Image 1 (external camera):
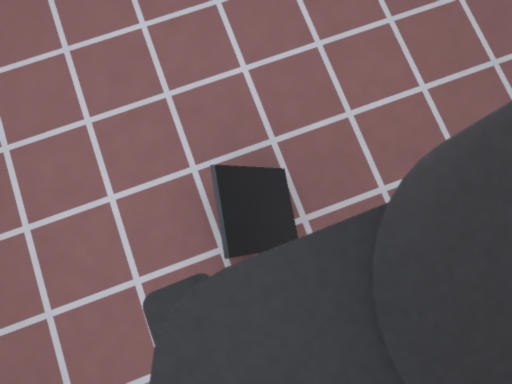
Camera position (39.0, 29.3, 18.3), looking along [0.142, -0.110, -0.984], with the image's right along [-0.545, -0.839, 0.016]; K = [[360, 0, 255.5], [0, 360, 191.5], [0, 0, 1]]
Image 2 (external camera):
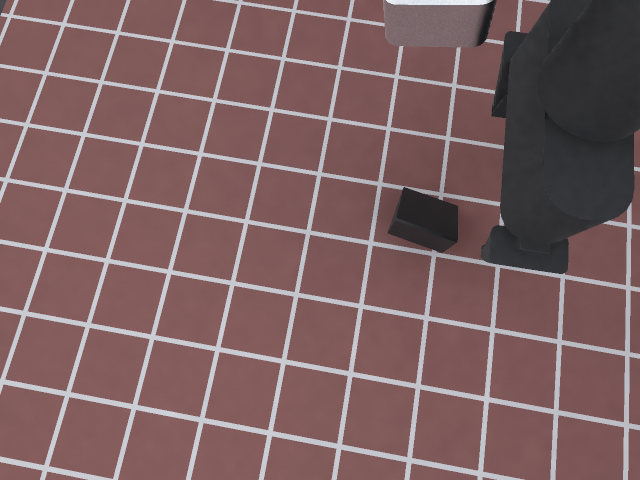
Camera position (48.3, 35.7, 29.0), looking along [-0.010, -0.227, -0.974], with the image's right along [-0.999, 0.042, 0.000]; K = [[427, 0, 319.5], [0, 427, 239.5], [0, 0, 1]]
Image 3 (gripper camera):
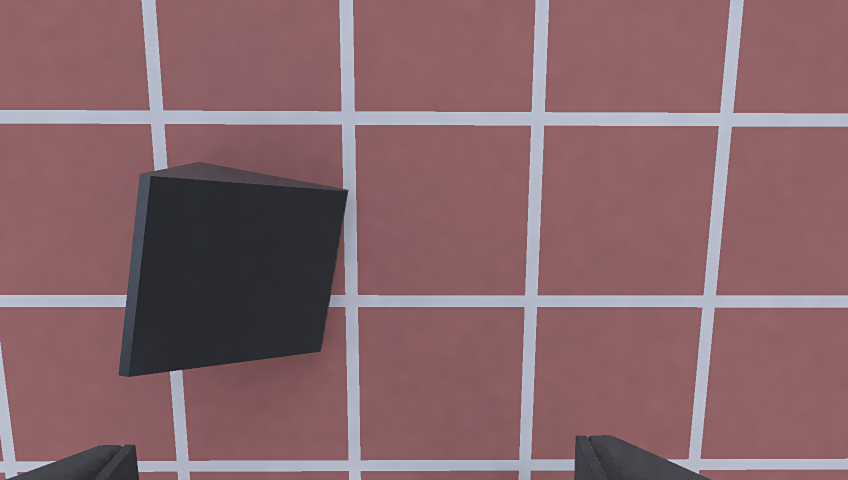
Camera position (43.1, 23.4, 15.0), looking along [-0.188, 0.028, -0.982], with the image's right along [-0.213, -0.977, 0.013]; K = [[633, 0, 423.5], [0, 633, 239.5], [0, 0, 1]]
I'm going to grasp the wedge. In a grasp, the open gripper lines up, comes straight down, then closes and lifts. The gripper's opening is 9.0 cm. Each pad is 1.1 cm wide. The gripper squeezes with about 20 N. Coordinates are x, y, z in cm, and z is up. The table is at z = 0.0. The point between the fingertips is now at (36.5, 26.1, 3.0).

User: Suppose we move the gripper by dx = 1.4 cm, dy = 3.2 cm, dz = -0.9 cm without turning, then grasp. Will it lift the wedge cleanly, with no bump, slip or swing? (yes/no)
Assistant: no
